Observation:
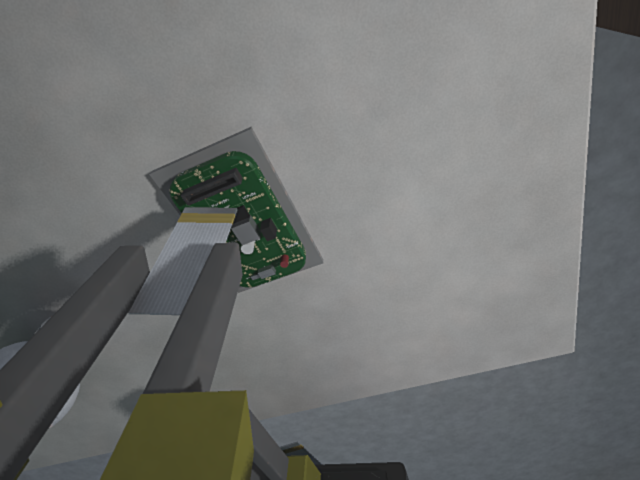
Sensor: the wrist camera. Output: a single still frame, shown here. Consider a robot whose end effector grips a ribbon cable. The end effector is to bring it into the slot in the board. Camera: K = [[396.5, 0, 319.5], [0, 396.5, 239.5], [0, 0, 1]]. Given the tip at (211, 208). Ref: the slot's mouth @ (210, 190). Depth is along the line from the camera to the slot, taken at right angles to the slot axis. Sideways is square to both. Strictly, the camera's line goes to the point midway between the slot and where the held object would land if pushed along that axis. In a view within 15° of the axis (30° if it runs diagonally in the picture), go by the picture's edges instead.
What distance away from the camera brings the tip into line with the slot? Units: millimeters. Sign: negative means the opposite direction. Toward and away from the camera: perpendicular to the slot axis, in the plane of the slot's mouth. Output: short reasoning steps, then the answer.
Tip at (211, 208), slot at (210, 190)
Gap along the axis ≈ 5.6 mm
Pushed straight in, it lands at (213, 201)
Its miss has a component of 9.4 px away from the camera
Scale that way ≈ 2.1 px/mm
Offset = 9.4 / 2.1 = 4.5 mm
So: -4.5
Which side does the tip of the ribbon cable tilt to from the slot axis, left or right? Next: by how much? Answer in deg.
2° right
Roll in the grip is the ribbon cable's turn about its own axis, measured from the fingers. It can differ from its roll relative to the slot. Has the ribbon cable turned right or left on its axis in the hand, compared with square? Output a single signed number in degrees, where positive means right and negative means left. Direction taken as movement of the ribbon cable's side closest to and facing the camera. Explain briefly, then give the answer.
Across its tip, its midline runs from (185, 208) to (237, 209)
Square in the fingers, that would run from (185, 208) to (237, 209)
So it's rolled about 0°
So: 0
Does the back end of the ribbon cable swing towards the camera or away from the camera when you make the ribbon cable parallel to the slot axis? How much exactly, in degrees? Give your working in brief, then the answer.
If it were straight, the ribbon cable would be seen about 34° from end-on
It's seen about 38° from end-on
Its back end leans 38 - 34 = 4° away from the camera, so its tip points towards the camera
So: 4° towards
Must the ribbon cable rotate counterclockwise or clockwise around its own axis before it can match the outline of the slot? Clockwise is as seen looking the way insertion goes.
Counterclockwise
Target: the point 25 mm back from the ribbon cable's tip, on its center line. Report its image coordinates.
(193, 248)
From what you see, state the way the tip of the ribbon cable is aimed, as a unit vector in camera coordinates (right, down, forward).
[0.04, -0.62, 0.78]
